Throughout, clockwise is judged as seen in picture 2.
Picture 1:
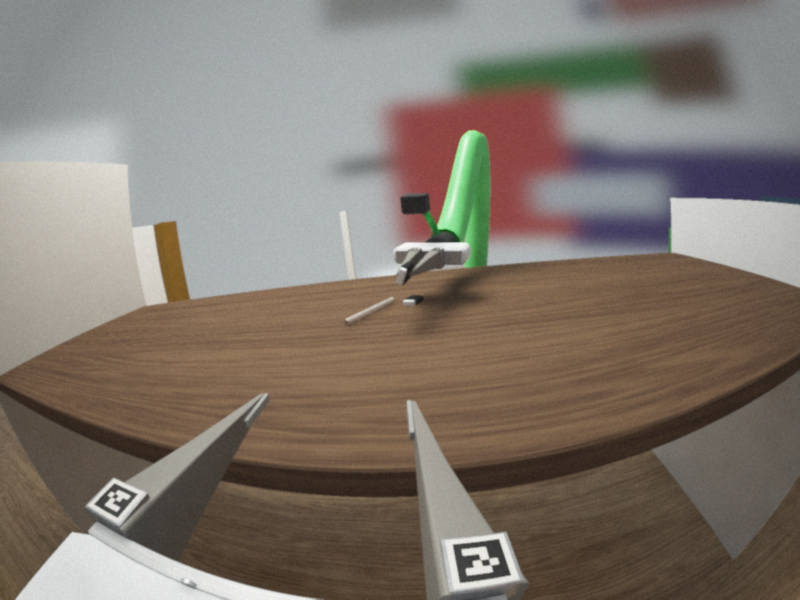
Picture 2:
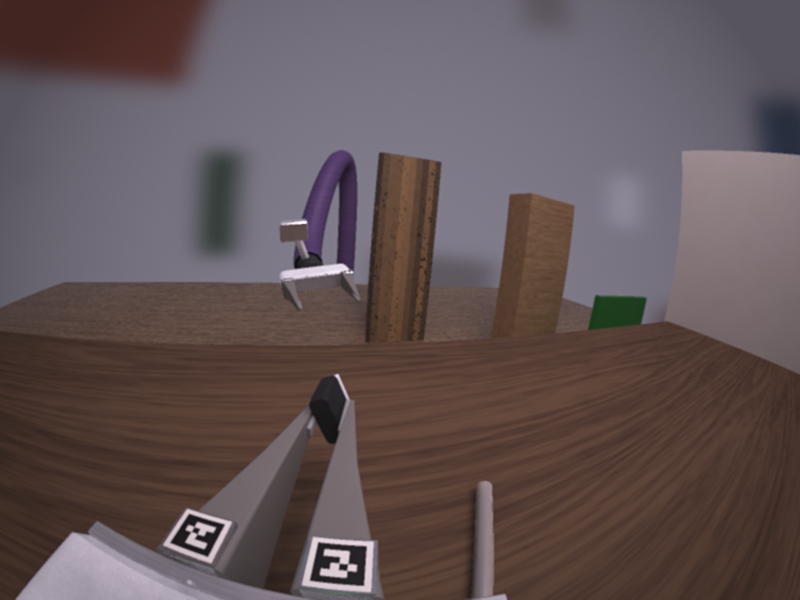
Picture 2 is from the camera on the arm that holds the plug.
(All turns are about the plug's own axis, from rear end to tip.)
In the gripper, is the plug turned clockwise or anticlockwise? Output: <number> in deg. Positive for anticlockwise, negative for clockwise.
20
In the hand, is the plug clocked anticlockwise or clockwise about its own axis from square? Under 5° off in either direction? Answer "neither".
Anticlockwise
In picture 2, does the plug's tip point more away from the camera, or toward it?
Away
